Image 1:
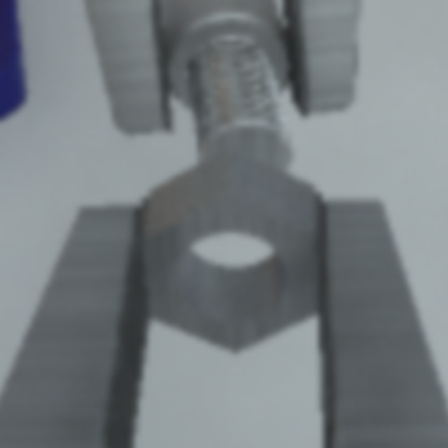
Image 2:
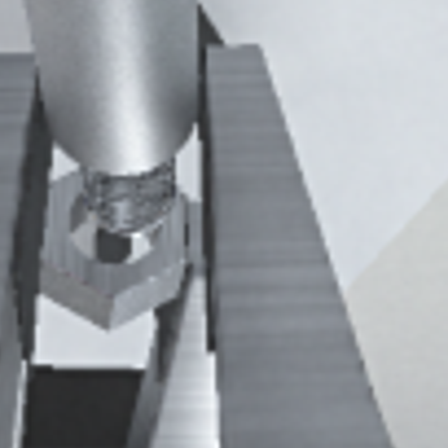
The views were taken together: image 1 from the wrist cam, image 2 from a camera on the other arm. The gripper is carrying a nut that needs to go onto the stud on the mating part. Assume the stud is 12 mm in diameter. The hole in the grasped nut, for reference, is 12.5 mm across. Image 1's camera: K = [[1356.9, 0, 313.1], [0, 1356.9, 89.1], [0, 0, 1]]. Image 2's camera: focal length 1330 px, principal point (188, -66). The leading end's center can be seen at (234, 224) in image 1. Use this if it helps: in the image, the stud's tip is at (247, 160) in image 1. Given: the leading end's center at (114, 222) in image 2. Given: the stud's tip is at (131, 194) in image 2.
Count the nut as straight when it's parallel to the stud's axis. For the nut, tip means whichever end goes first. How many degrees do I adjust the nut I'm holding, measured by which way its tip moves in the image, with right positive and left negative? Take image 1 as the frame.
-7°

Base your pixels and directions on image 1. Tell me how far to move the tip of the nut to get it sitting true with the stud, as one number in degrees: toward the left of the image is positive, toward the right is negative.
7°

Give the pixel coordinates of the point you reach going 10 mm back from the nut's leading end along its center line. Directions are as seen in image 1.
(231, 277)

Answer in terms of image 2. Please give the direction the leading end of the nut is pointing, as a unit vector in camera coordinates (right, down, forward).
[0.12, -0.65, -0.75]

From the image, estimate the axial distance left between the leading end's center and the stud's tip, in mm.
11

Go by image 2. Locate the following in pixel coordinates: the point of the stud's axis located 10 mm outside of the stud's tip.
(134, 228)

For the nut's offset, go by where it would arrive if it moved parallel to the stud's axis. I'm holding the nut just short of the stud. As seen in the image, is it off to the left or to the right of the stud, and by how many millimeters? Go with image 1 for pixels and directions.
To the left, 3 mm

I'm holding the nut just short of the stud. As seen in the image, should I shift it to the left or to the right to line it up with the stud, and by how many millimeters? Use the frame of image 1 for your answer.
To the right, 3 mm

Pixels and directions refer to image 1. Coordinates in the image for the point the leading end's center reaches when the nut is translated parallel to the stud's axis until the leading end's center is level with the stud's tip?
(225, 171)

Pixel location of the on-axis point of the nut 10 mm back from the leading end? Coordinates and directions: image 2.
(108, 256)

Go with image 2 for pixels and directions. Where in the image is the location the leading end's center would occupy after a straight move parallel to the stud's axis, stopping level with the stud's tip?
(109, 185)

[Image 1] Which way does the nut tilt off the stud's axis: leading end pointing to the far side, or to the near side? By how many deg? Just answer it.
3 deg to the far side

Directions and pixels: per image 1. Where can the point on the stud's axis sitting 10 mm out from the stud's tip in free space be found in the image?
(256, 209)
